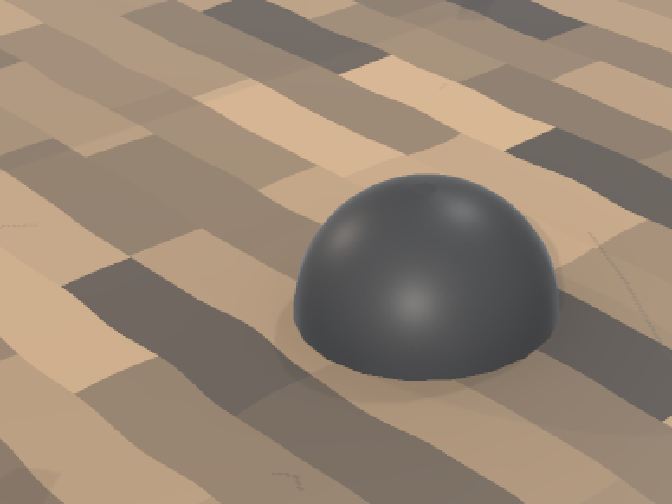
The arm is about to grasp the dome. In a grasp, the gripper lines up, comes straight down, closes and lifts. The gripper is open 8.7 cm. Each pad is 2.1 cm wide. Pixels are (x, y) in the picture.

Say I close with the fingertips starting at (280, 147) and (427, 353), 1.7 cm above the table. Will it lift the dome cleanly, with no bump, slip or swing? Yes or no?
No
